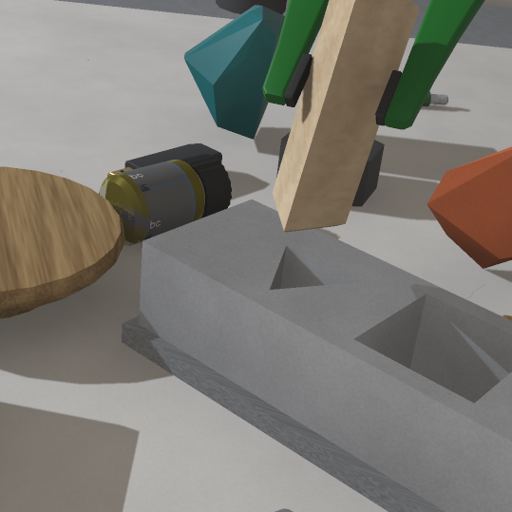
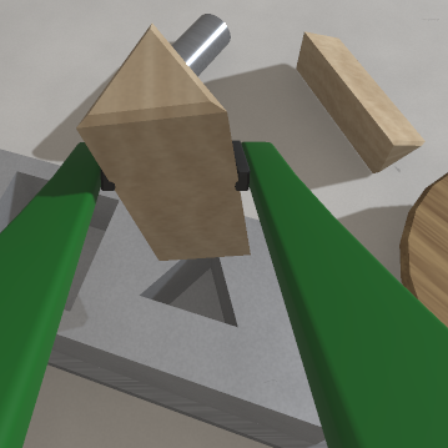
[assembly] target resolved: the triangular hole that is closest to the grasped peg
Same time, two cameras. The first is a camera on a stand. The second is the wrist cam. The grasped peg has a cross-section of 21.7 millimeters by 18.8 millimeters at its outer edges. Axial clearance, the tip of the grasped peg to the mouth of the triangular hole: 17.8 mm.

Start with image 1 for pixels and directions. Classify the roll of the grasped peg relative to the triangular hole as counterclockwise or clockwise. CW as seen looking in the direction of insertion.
Counterclockwise
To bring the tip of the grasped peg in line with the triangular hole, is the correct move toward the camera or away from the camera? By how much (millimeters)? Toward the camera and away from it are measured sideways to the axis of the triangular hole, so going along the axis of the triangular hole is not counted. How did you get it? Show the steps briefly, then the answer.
Image 1: lower end at [299, 219], triangular hole at [305, 271]
Image 2: lower end at [204, 234], triangular hole at [196, 283]
Let g be the gap along the axis, d the offset away from image 1's camera, and s the offset to the right in image 1
s ≈ -3.6 mm
In image 1 it looks 13.3 mm out along the axis: 0.88 g + 0.48 d = 13.3
In image 2 it looks 11.4 mm out along the axis: 0.34 g - 0.9 d - 0.28 s = 11.4
Solving: g = 17.8 mm, d = -4.8 mm
=> 4.8 mm away
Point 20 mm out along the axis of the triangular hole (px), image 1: [315, 206]
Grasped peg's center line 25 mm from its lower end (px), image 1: [327, 132]
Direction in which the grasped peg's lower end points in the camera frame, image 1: [-0.27, 0.84, 0.46]
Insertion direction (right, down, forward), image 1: [-0.12, 0.87, 0.48]
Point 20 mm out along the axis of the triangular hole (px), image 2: [196, 253]
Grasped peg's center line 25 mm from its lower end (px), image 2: [187, 189]
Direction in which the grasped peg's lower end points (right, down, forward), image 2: [0.18, 0.52, 0.84]
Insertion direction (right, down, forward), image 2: [0.04, 0.58, 0.82]
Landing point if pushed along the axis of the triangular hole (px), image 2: [203, 262]
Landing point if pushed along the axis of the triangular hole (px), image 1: [291, 278]
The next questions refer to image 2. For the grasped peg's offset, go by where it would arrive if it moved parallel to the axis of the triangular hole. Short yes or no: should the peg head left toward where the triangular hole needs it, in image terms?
Yes
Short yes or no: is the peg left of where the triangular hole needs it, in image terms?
No
